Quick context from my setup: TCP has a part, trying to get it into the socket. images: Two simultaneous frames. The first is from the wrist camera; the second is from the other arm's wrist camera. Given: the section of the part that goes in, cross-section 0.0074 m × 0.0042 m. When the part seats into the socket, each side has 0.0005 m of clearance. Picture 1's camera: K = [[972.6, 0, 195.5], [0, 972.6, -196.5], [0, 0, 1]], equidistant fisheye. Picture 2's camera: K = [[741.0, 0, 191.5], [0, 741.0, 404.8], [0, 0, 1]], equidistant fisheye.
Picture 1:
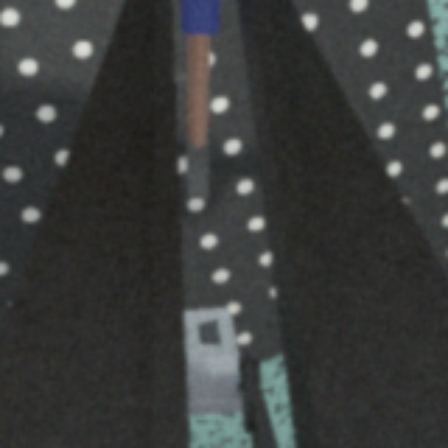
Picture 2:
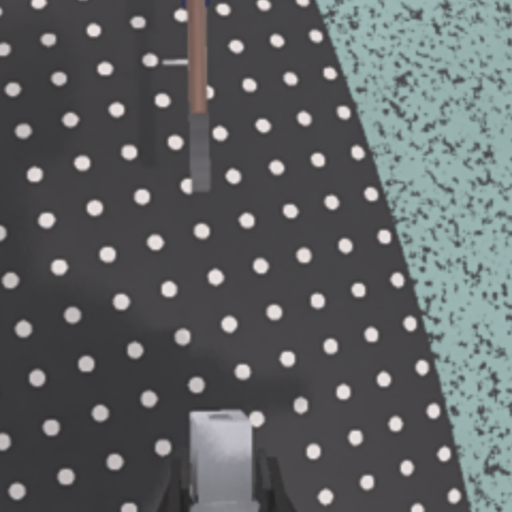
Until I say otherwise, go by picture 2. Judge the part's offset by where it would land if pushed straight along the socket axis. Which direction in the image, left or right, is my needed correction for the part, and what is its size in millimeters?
Right, 3.1 mm
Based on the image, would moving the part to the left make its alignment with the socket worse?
Yes
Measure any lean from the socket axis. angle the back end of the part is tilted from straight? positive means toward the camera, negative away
+2°
